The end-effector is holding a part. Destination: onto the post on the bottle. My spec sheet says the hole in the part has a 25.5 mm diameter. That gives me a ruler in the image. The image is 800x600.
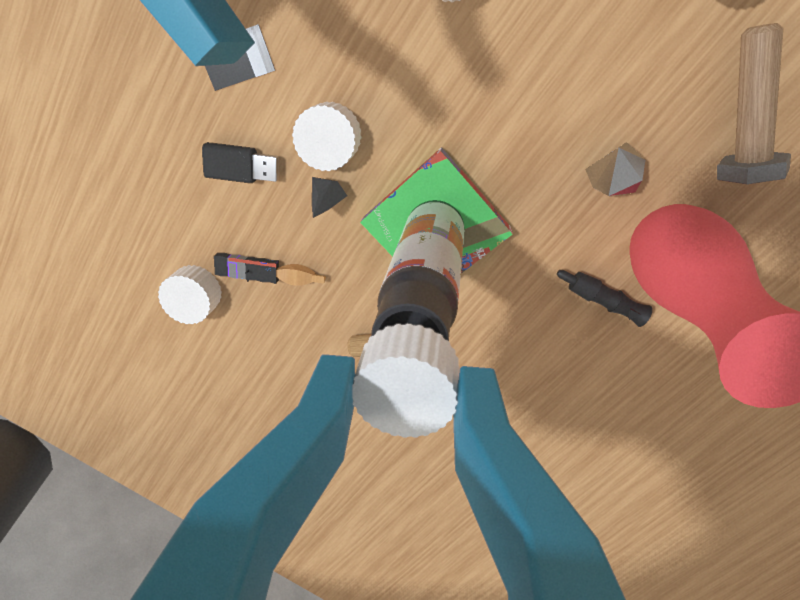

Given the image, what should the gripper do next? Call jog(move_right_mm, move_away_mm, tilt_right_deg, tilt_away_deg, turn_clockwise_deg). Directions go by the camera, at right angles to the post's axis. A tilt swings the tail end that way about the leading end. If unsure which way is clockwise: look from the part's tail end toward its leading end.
jog(-1.7, -2.0, -1, -6, 0)

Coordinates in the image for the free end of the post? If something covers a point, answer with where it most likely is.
(409, 339)

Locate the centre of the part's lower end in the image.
(409, 364)

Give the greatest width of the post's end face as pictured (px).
75 px

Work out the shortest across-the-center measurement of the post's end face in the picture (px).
64 px

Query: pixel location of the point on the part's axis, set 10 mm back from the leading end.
(405, 386)

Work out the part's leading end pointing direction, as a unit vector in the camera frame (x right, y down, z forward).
[0.13, -0.52, 0.85]

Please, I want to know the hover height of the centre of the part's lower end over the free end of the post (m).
0.0107 m

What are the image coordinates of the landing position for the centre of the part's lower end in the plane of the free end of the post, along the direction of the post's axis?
(413, 346)

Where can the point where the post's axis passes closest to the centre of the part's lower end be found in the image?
(405, 357)

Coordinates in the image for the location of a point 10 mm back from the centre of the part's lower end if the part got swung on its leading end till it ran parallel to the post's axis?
(405, 383)

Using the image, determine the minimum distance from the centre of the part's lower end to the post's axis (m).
0.0026 m
